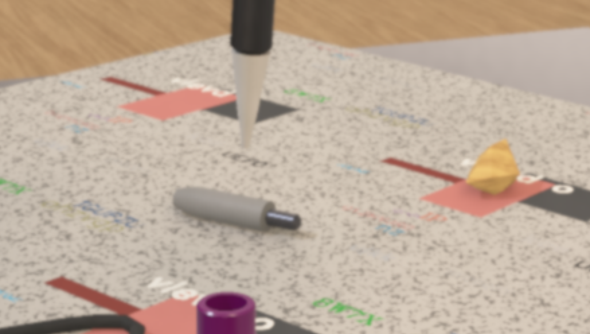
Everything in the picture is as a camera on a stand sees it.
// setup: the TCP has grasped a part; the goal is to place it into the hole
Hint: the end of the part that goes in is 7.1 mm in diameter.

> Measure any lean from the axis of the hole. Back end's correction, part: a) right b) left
b
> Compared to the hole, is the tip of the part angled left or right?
Left.
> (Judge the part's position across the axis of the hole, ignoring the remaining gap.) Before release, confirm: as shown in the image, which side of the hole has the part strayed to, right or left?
Right
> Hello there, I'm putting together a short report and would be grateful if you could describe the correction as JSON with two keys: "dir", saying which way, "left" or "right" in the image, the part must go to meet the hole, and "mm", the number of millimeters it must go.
{"dir": "left", "mm": 3}
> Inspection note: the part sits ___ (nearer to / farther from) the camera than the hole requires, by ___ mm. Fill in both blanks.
Nearer to, 1 mm
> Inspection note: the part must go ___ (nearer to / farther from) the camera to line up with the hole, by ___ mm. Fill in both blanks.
Farther from, 1 mm
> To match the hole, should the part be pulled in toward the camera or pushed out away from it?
Pushed out
